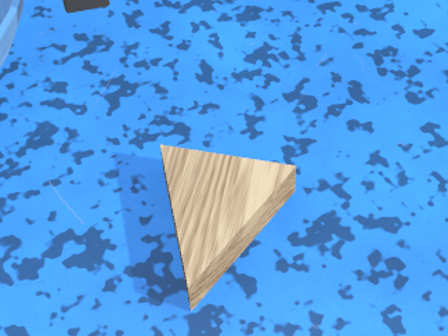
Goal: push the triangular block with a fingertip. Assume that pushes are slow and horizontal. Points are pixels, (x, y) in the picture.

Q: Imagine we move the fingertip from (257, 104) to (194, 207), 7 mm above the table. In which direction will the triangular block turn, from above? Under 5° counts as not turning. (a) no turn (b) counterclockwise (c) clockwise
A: b
